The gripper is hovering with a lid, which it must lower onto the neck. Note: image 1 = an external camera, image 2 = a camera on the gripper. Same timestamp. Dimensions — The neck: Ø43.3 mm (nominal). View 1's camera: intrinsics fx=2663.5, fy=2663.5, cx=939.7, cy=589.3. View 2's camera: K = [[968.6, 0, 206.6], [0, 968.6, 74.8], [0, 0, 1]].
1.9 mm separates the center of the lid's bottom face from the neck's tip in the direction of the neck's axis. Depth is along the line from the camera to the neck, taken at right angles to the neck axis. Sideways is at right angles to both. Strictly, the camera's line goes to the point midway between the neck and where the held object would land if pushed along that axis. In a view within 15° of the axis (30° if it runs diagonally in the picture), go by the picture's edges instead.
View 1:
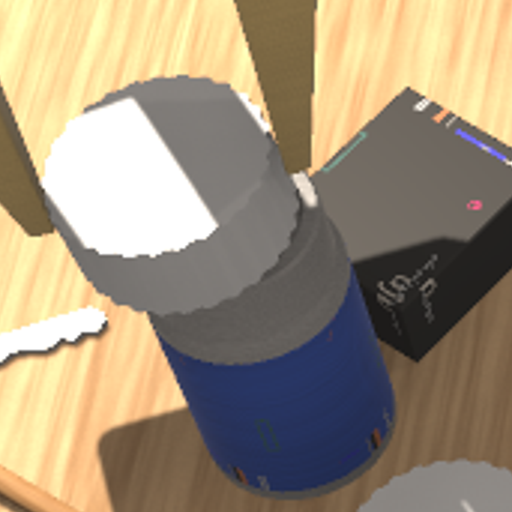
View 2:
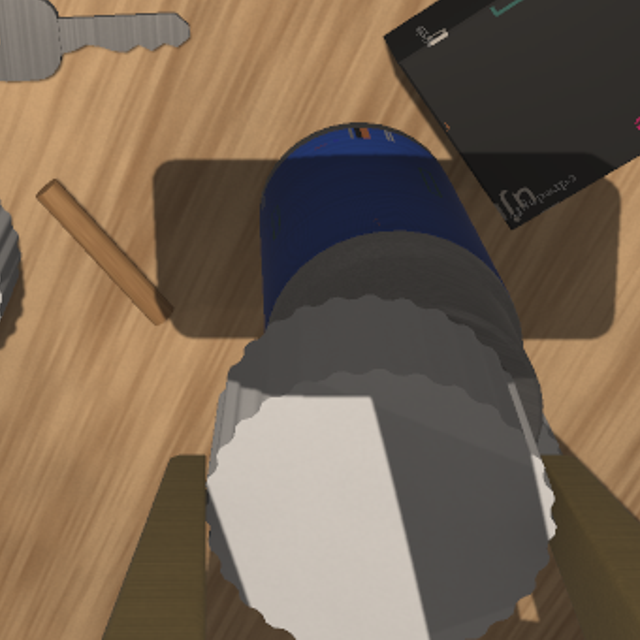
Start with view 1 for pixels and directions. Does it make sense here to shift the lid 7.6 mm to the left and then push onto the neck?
No. That move goes the wrong way. Tilt the lid's back end 4 deg to the right, pivoting on its leading end. Move the lid 7.6 mm to the right. Then slide it straight on.

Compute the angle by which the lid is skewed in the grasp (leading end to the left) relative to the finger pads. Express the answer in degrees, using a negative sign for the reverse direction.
-6

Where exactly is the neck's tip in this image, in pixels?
(222, 218)

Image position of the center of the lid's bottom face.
(187, 223)

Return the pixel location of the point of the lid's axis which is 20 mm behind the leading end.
(156, 165)

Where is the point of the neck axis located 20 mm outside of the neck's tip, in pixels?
(200, 159)

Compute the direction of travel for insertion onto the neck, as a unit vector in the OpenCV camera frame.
[0.01, 0.51, 0.86]

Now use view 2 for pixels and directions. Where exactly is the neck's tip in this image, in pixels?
(412, 422)

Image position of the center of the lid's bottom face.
(367, 431)

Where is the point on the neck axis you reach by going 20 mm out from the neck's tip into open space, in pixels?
(436, 509)

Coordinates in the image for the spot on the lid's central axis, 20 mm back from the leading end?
(376, 518)

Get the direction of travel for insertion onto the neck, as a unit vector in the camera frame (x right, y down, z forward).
[0.03, -0.30, 0.95]

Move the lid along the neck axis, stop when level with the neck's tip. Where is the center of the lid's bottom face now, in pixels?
(366, 423)

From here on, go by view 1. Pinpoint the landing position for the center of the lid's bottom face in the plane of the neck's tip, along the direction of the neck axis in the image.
(189, 228)

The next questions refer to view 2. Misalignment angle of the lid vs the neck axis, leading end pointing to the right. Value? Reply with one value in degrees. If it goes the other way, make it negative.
+4
